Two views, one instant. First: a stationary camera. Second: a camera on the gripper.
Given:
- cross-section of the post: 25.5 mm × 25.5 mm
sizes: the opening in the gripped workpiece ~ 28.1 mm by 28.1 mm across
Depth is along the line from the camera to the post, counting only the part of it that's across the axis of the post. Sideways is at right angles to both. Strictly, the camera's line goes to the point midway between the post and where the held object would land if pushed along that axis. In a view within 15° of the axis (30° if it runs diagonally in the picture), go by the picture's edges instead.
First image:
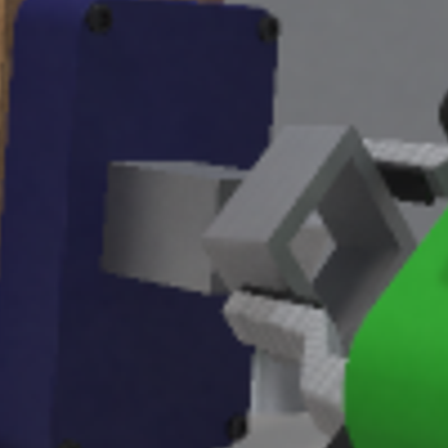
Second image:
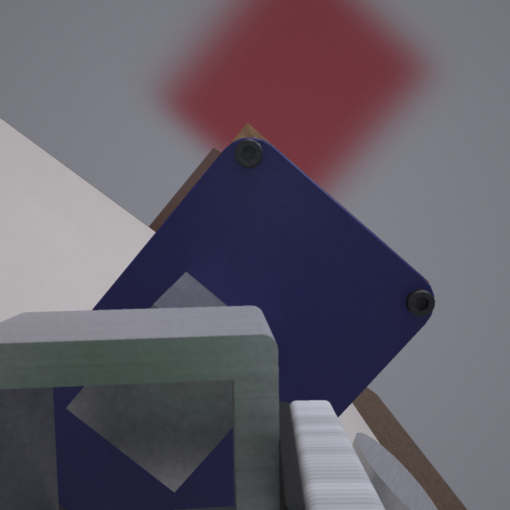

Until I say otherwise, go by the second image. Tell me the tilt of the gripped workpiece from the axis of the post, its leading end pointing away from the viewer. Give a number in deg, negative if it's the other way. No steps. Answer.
5
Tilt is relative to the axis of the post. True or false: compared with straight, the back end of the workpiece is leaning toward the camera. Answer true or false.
true
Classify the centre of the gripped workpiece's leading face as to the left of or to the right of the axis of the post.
left
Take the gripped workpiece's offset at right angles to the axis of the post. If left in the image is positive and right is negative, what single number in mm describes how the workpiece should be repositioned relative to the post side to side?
-0.9 mm
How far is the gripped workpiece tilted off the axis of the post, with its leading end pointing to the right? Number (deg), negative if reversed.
-3
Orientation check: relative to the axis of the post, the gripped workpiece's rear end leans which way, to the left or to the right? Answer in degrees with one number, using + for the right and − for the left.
3
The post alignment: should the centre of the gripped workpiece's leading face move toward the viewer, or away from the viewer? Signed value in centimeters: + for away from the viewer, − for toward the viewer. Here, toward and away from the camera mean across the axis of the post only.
-0.05
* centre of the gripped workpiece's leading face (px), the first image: [280, 244]
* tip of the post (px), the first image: [253, 235]
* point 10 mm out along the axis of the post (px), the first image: [286, 241]
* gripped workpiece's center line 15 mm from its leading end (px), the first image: [333, 246]
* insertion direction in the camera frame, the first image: [-0.77, -0.12, 0.63]
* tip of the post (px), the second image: [164, 401]
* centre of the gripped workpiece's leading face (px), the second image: [145, 427]
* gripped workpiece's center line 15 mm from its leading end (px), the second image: [123, 482]
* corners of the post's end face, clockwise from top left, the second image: [153, 304], [263, 393], [174, 492], [65, 408]
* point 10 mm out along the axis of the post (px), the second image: [150, 430]
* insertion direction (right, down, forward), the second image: [0.01, -0.13, 0.99]
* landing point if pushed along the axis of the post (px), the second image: [158, 401]
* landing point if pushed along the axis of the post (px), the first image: [250, 238]
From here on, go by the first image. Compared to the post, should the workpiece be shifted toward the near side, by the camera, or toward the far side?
Toward the far side, 0.7 mm.
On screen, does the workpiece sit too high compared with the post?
No
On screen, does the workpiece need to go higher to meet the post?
Yes
